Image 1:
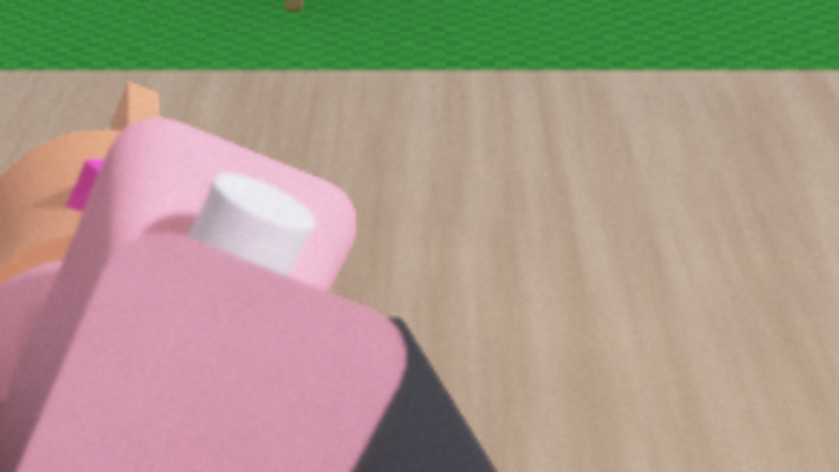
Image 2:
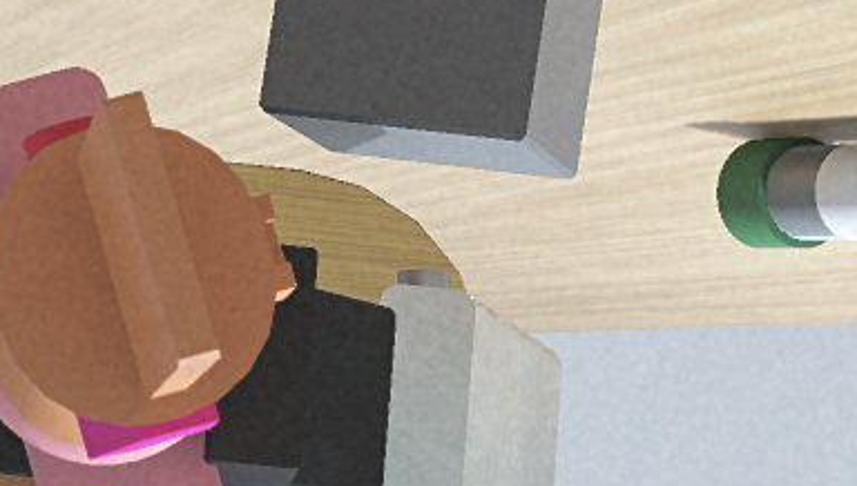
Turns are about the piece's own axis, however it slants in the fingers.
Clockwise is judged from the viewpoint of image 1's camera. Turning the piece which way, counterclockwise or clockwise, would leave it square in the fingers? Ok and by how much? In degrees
counterclockwise, 22 deg
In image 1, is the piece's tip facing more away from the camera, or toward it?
away
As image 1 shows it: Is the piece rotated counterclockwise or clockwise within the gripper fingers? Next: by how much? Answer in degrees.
clockwise, 22 deg
